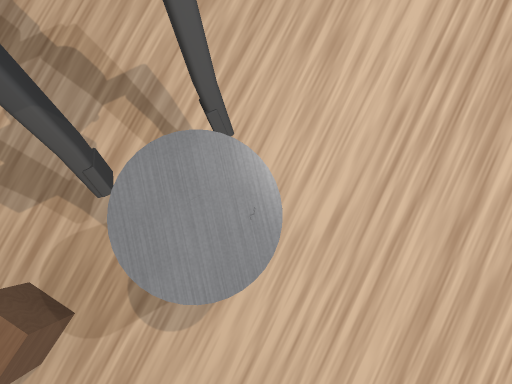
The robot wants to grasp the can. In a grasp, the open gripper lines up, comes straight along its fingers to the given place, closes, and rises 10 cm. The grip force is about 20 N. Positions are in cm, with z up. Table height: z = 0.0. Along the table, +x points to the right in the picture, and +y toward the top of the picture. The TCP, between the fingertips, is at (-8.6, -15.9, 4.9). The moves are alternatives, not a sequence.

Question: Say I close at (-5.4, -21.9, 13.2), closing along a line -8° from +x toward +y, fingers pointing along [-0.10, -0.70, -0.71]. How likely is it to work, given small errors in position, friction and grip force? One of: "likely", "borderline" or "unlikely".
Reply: borderline

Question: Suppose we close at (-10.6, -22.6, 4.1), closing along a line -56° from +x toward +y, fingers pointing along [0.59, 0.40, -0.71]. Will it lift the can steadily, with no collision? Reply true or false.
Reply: false

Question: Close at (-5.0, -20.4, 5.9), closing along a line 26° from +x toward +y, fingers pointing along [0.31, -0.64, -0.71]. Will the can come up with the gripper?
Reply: Yes.

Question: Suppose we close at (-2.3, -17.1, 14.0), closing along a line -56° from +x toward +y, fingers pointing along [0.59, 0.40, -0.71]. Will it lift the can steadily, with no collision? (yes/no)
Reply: no

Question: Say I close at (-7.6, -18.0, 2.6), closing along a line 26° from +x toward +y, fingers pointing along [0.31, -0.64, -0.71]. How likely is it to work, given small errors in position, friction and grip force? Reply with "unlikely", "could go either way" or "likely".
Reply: unlikely

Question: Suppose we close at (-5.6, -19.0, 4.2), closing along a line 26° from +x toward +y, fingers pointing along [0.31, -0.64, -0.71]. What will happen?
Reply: It's held firmly, and lifts cleanly.

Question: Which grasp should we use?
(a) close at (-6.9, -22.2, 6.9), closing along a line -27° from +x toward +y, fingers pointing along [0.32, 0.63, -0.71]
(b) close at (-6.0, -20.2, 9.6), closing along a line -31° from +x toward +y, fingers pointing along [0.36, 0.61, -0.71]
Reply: (b)

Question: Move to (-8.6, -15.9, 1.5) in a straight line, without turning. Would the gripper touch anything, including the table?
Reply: No.
